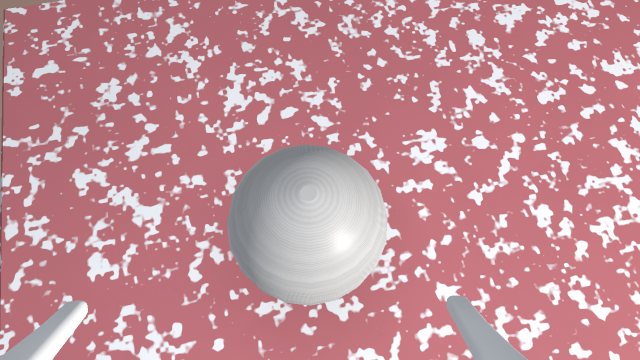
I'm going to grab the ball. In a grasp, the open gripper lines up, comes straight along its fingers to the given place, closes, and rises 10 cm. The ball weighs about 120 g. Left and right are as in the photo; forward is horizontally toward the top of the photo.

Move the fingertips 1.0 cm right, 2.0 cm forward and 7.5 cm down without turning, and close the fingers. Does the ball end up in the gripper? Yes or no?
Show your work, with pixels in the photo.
Open fingertips: (185, 291) and (421, 288)
Their height above the table: 2.6 cm
Way in: clear.
The fingers overlap it by 1.6 cm from their tips.
They meet a corner or a slope.
That's too steep for friction to hold.
Answer: No
